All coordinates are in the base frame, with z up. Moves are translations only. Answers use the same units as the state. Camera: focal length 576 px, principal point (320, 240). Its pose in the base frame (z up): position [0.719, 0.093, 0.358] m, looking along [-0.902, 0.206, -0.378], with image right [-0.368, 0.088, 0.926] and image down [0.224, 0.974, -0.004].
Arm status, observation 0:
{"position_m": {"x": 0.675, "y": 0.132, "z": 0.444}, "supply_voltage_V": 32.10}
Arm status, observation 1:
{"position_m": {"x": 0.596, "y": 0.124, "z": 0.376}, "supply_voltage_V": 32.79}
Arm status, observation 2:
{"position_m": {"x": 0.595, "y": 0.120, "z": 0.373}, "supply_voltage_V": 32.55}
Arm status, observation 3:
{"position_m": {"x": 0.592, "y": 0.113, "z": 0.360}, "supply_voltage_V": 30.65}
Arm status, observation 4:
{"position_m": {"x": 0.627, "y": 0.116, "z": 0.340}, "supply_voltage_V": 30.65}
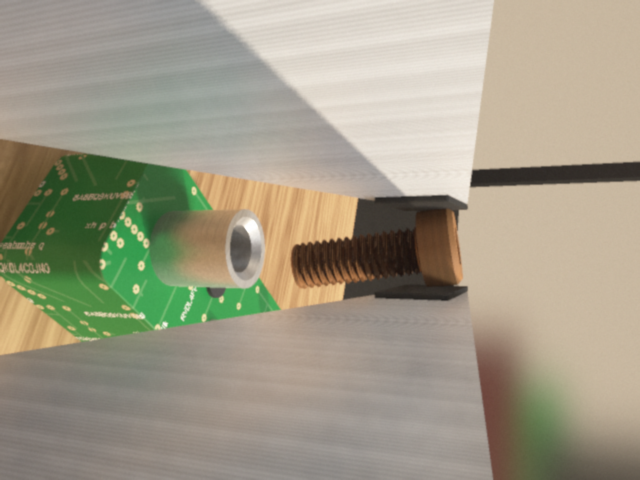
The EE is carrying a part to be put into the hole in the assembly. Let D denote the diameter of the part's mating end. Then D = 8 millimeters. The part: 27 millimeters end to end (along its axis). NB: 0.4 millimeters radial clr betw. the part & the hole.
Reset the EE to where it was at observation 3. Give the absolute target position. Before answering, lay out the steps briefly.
Now at {"x": 0.627, "y": 0.116, "z": 0.340}
Move by {"x": -0.035, "y": -0.003, "z": 0.020}
x: 0.627 - 0.035 = 0.592
y: 0.116 - 0.003 = 0.113
z: 0.340 + 0.020 = 0.360
=> {"x": 0.592, "y": 0.113, "z": 0.360}
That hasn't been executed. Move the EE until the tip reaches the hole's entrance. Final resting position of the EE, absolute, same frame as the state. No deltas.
{"x": 0.624, "y": 0.114, "z": 0.329}
